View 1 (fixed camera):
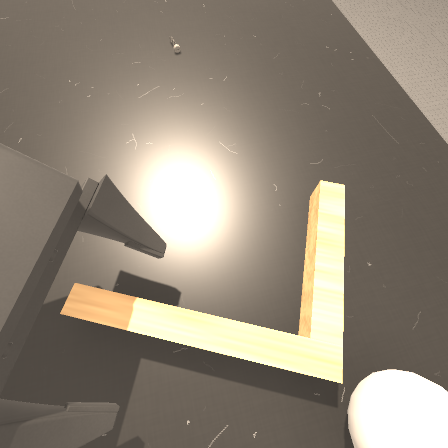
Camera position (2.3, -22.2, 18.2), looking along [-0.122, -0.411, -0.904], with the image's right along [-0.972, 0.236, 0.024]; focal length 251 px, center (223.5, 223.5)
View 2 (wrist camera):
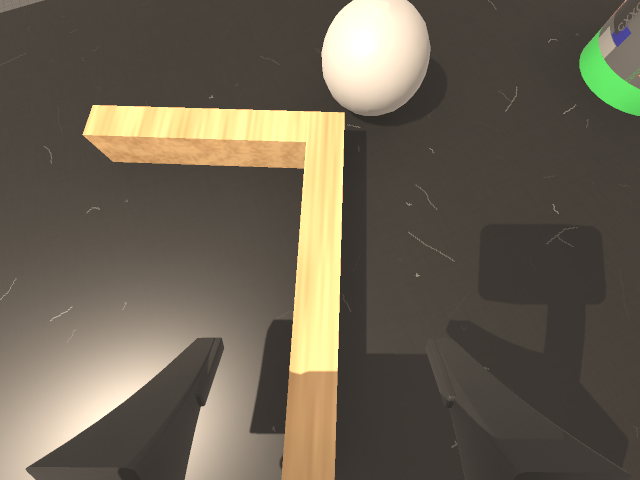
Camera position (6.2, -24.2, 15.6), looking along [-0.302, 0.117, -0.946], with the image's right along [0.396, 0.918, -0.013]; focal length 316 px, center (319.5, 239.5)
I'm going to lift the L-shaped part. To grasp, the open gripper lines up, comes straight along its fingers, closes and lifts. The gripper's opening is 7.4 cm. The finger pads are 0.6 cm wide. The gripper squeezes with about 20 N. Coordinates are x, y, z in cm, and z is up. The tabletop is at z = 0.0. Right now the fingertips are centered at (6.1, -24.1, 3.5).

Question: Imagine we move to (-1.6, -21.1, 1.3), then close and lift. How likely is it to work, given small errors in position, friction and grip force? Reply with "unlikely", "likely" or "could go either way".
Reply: likely

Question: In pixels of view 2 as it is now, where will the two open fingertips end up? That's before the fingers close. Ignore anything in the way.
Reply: (246, 175) and (390, 175)

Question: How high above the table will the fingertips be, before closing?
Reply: 1.3 cm
